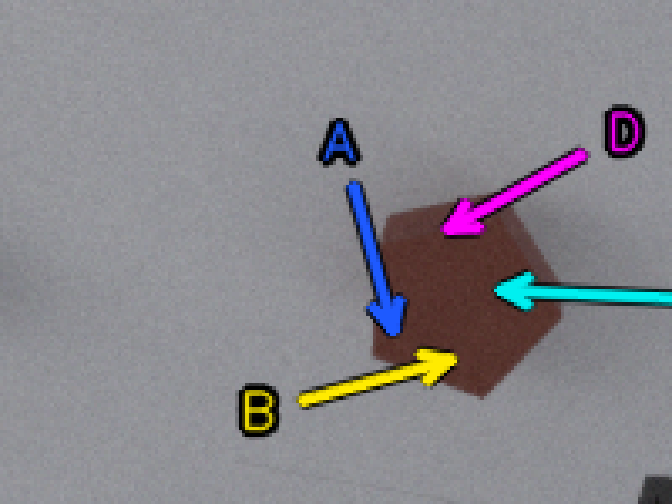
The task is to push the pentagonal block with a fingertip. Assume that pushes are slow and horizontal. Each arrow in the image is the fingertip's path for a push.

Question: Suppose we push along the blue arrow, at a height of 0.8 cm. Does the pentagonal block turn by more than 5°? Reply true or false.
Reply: true
